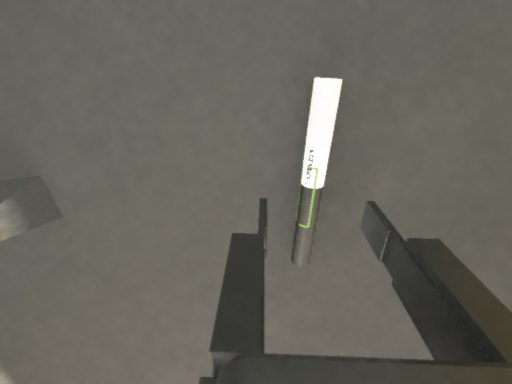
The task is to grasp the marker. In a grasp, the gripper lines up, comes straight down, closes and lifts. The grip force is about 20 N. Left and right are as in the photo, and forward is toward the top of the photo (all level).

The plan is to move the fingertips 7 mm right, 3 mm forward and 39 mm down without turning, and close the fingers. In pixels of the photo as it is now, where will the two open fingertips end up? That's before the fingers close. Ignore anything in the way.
[276, 179] and [355, 181]

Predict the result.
It's held firmly, and lifts cleanly.

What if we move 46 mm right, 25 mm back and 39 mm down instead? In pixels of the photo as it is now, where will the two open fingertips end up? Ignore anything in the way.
[326, 214] and [401, 216]

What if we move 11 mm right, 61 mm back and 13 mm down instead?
[279, 273] and [356, 275]

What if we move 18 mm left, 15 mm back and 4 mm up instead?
[236, 236] and [329, 238]

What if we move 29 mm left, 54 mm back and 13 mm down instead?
[225, 266] and [302, 268]
